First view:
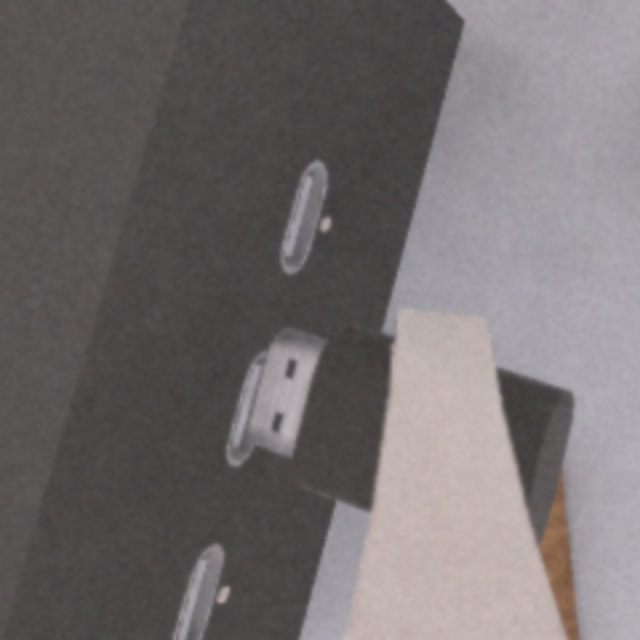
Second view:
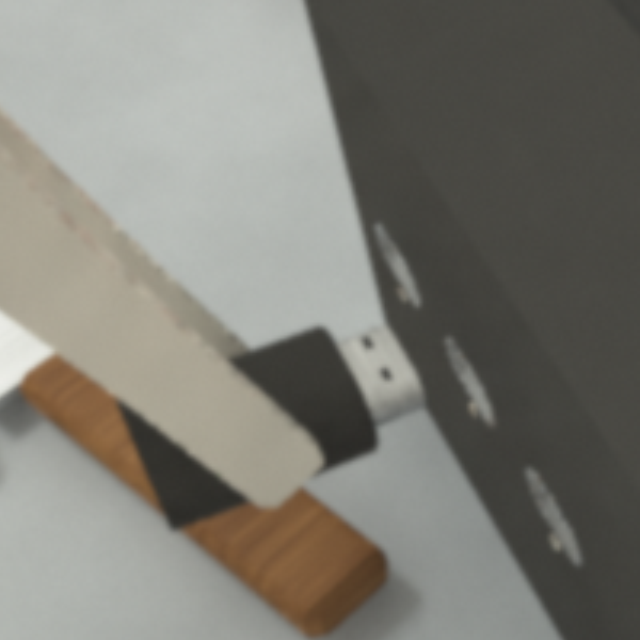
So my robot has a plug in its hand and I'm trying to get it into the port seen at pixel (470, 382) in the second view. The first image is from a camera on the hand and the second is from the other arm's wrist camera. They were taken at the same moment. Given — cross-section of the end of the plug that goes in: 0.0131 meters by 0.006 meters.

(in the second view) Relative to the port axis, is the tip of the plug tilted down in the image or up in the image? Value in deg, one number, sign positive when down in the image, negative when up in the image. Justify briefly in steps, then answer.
Tip at (406, 365)
30 mm back along its center line: (159, 460)
If it were straight, that would be at (162, 465)
The difference has a component of 6.1 px up in the image
At about 8.83 px/mm, that's 6.1 / 8.83 = 0.7 mm
Its tail end leans asin(0.7 / 30) = 1° that way, so its tip points down in the image
=> +1

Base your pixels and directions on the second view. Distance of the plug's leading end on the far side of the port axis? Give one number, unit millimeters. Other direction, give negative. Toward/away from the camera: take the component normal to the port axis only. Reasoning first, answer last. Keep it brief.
The second view: tip at (406, 365), port at (470, 382)
The first view: tip at (271, 385), port at (251, 407)
Let g be the gap along the axis, d the offset away from the second view's camera, and s the offset downward in the second view
s ≈ -5.1 mm
In the second view it looks 6.2 mm out along the axis: 0.98 g + 0.18 d = 6.2
In the first view it looks -2.9 mm across the axis (down is positive): 0.48 d - 0.88 s = -2.9
Solving: g = 9.2 mm, d = -15.4 mm
=> -15.4

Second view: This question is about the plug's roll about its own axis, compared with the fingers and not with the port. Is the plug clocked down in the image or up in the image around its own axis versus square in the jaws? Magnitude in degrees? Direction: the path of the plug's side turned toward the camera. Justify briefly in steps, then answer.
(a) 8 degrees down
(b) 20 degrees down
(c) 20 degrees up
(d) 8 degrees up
Across its tip, its midline runs from (385, 331) to (427, 400)
Square in the fingers, that would run from (389, 345) to (423, 385)
So it's rolled about 20° down in the image
=> b

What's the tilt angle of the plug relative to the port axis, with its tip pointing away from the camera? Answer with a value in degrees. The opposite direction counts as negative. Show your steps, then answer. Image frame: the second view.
If it were straight, the plug would be seen about 82° from end-on
It's seen about 80° from end-on
Its tail end leans 82 - 80 = 2° towards the camera, so its tip points away from the camera
=> +2
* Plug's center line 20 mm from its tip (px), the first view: (437, 440)
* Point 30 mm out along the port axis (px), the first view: (473, 483)
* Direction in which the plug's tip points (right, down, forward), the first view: [-0.90, -0.21, 0.38]
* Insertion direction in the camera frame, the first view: [-0.91, -0.21, 0.35]
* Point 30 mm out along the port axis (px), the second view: (254, 473)
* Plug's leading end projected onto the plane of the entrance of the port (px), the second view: (475, 336)
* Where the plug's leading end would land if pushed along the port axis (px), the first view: (200, 362)
